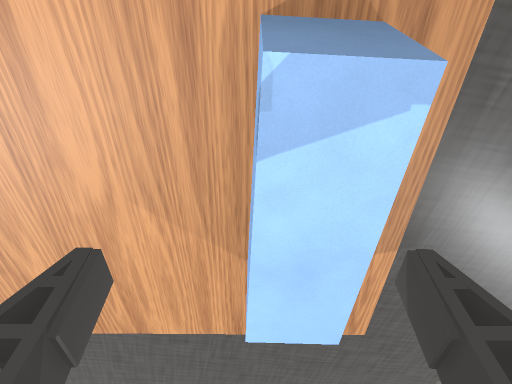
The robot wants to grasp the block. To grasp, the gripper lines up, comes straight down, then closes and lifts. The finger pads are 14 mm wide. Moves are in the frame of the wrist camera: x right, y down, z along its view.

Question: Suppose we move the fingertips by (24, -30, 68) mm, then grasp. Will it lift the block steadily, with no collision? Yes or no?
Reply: Yes

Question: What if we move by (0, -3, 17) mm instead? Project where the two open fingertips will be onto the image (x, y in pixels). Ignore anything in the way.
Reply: (130, 245) and (378, 246)

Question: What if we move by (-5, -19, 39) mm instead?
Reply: (139, 196) and (347, 197)

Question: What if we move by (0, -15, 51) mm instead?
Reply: (159, 205) and (350, 206)

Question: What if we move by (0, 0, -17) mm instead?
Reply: (77, 280) and (430, 281)

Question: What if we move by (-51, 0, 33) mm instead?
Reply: (15, 245) and (231, 246)

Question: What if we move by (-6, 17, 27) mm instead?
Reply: (124, 293) and (352, 294)
